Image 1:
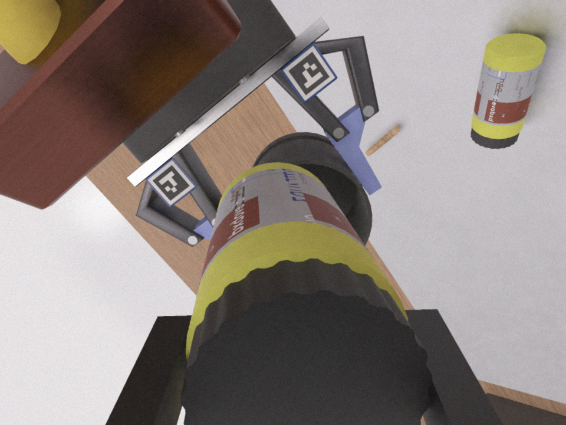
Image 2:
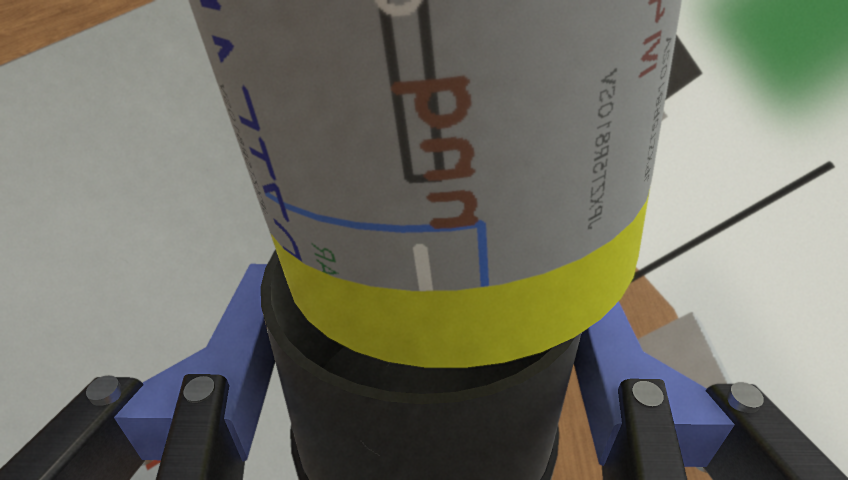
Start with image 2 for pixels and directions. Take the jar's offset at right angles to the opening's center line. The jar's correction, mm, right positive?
-5.2 mm
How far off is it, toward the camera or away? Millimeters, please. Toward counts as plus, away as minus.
+15.8 mm
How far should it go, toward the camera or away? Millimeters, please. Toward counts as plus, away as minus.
-15.8 mm
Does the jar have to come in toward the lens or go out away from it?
out
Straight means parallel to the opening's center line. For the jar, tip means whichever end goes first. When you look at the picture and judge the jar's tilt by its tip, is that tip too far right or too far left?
The tip is too far right.
